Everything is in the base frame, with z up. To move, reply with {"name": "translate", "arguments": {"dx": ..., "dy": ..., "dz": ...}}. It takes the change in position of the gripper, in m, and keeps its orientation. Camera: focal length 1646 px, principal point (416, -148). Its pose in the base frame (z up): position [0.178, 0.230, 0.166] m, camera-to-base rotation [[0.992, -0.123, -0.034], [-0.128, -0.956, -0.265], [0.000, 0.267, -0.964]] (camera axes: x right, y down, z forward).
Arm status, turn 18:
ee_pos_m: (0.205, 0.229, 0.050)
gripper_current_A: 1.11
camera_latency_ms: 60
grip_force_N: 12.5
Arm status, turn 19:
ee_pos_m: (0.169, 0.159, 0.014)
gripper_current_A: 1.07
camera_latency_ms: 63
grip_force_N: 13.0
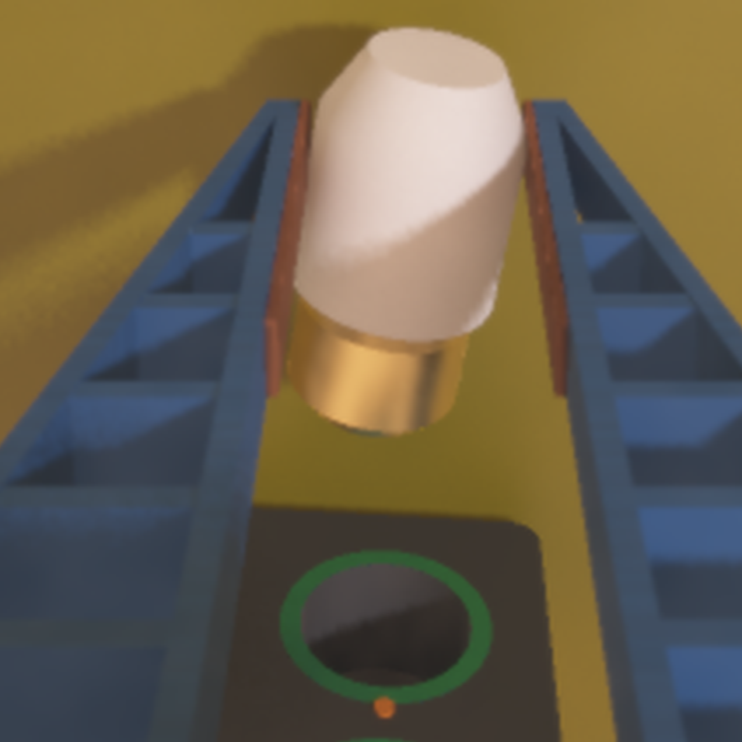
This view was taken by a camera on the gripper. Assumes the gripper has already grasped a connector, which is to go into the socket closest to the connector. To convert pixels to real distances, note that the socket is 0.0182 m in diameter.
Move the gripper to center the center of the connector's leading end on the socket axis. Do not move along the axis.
{"name": "translate", "arguments": {"dx": 0.003, "dy": -0.001, "dz": 0.002}}

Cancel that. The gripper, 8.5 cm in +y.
{"name": "translate", "arguments": {"dx": 0.000, "dy": 0.085, "dz": 0.000}}
